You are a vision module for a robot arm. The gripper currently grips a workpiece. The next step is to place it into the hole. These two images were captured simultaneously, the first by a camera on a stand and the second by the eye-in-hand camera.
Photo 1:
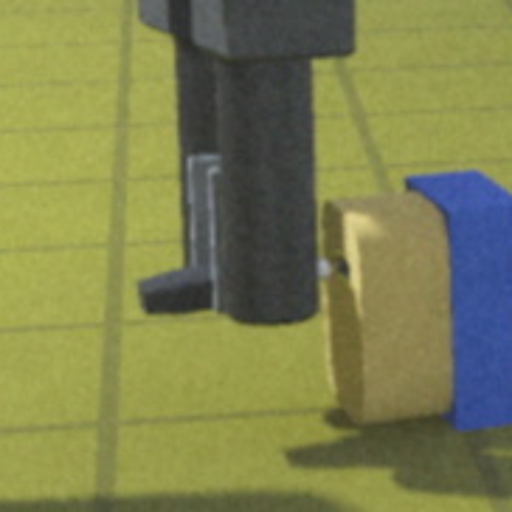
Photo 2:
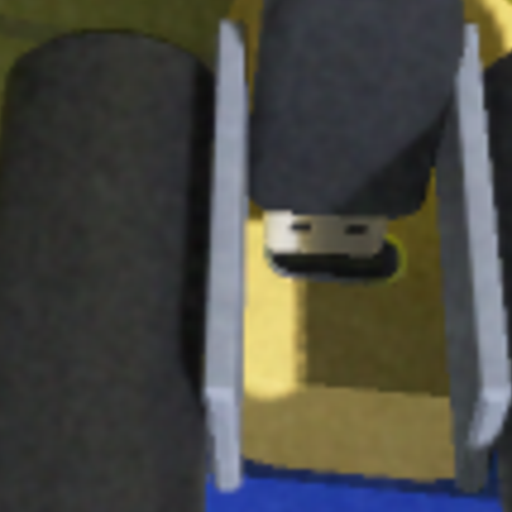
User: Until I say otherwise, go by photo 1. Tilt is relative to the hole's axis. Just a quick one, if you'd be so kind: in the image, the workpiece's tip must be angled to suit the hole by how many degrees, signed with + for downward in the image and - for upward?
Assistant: +3°
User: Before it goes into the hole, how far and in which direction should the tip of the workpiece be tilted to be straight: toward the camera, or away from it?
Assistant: 4° away from the camera
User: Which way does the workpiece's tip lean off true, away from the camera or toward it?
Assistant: Toward
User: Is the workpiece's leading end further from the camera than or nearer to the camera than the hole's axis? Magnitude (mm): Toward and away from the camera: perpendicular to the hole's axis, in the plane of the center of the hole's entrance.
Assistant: Nearer, 1 mm
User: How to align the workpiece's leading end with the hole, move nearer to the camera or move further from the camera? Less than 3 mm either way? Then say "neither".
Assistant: neither
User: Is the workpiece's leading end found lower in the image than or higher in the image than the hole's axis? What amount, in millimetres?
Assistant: 0 mm
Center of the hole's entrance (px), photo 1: [343, 267]
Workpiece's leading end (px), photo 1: [326, 267]
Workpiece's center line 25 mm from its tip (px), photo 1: [169, 293]
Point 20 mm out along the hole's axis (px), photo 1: [219, 280]
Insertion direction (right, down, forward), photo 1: [0.94, -0.10, 0.34]
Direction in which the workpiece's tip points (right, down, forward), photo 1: [0.95, -0.16, 0.27]
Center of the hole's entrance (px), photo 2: [335, 254]
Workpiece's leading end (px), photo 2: [323, 238]
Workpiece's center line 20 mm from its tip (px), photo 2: [357, 52]
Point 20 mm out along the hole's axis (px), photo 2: [351, 95]
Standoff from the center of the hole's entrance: 3 mm
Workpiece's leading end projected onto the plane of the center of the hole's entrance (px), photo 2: [321, 260]
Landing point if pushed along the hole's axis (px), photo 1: [345, 265]
